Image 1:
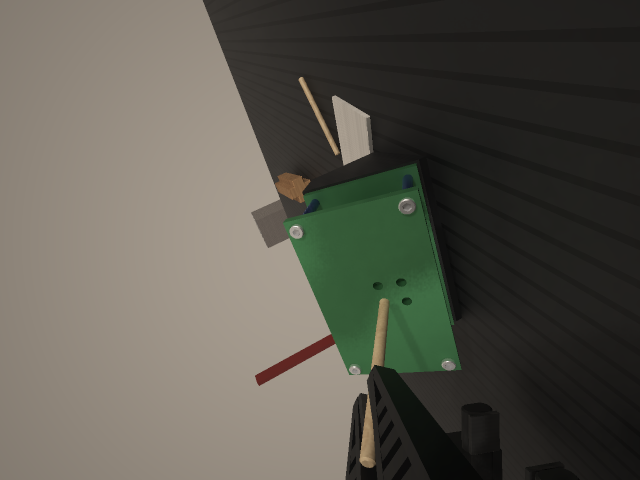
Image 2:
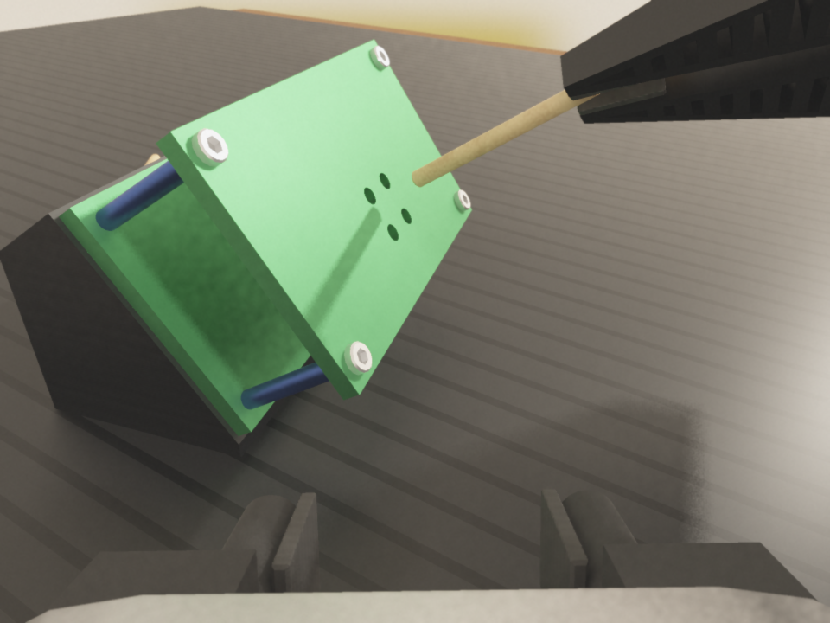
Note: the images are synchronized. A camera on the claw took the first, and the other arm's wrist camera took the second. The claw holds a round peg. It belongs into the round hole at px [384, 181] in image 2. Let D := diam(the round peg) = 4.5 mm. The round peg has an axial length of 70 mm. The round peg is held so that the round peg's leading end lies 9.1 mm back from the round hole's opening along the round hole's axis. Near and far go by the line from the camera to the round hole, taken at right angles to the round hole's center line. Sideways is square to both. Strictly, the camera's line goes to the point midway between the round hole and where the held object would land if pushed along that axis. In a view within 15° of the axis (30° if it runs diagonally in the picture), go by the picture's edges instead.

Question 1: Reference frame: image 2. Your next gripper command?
Shift the round peg 4 mm toward the top of the picture and 2 mm to the far side. Then slide it straight in.

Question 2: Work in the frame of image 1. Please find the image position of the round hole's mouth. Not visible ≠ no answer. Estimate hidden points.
(377, 286)

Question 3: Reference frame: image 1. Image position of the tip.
(384, 301)

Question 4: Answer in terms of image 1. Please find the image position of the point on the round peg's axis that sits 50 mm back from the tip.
(374, 399)

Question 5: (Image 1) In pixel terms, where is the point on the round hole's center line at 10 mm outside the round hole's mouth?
(375, 299)

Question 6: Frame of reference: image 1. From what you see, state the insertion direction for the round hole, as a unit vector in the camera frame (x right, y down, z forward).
[0.24, -0.48, 0.85]

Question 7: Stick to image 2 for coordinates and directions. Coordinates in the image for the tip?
(415, 180)

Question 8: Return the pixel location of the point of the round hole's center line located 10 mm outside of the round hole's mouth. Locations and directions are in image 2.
(414, 164)

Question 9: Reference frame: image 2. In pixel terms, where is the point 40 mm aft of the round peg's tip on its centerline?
(554, 106)

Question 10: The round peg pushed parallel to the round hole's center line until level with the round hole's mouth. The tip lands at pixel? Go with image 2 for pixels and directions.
(388, 194)

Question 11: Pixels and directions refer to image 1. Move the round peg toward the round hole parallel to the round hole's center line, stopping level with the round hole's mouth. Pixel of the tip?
(386, 289)
